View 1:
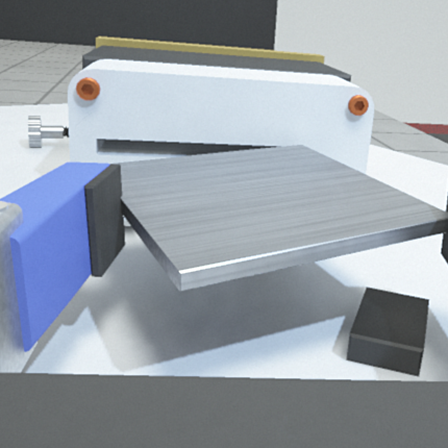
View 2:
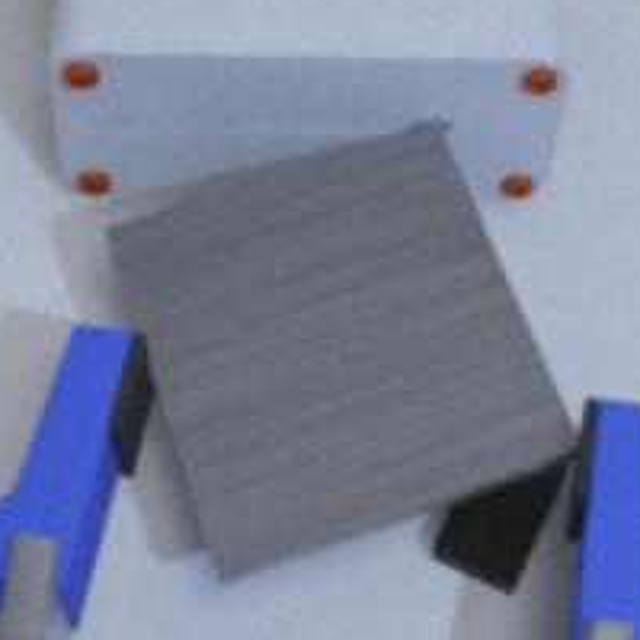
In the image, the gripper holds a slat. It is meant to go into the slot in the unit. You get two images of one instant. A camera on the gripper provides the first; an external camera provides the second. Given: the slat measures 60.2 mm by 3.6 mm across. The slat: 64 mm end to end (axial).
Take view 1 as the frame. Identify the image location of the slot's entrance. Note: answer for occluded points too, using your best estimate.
(206, 151)
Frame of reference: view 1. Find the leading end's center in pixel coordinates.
(207, 159)
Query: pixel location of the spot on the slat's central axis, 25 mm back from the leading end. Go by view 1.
(246, 186)
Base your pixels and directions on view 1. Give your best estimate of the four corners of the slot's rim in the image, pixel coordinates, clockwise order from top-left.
(96, 138), (308, 147), (306, 162), (96, 154)
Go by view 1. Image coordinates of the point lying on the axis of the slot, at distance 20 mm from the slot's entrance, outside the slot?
(209, 169)
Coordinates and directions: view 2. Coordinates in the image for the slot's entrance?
(275, 126)
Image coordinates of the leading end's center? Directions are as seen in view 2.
(274, 179)
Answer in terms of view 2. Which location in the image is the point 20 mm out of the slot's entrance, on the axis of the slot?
(274, 226)
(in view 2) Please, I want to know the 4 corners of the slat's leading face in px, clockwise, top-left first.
(103, 227), (438, 122), (438, 133), (105, 237)
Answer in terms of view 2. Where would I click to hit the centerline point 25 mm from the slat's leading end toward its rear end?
(322, 302)
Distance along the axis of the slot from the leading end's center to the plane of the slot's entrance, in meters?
0.0109 m
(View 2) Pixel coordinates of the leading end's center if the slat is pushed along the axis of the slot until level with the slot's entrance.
(275, 126)
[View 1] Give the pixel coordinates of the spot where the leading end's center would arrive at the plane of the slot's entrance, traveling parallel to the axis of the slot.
(206, 150)
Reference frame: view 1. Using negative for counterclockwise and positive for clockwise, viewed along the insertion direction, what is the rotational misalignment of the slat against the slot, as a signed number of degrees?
-3°
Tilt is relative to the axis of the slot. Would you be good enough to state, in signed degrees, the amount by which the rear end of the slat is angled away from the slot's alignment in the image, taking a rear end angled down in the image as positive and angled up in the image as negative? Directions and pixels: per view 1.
+2°
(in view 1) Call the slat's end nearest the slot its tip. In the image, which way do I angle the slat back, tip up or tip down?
Tip down
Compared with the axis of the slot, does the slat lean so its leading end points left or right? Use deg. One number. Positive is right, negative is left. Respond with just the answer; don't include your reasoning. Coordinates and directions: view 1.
-19
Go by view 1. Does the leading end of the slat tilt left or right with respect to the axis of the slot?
left
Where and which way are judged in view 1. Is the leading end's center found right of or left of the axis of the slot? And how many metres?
0.0000 m
